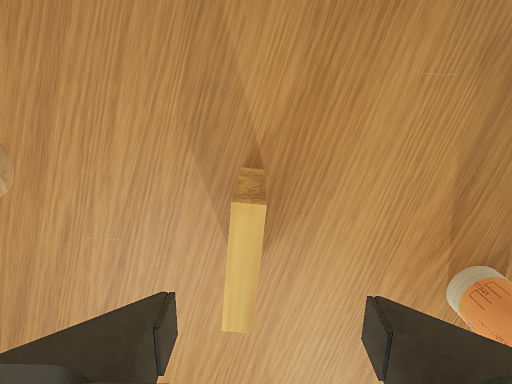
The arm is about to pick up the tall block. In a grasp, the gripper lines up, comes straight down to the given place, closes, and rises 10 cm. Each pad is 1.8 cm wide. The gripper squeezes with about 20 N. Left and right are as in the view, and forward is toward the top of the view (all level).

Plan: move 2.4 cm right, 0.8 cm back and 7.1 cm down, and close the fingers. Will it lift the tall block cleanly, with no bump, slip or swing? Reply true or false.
false

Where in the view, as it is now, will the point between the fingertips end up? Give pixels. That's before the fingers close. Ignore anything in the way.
(307, 245)

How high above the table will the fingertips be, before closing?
3.7 cm

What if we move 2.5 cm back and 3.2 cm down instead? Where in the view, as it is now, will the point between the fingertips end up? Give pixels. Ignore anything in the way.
(267, 315)

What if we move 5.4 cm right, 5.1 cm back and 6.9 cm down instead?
(355, 312)

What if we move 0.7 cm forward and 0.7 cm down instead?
(269, 286)

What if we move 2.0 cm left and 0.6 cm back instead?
(212, 330)

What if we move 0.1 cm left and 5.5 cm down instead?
(265, 244)

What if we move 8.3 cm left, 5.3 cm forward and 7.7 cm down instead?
(112, 135)
